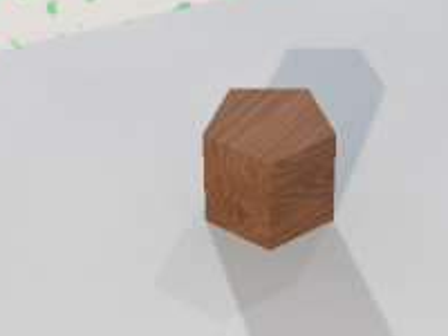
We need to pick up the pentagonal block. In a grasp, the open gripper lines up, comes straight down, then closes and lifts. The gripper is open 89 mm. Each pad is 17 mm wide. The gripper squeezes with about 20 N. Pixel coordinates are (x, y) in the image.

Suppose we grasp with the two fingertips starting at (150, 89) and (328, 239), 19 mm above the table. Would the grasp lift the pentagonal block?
Yes
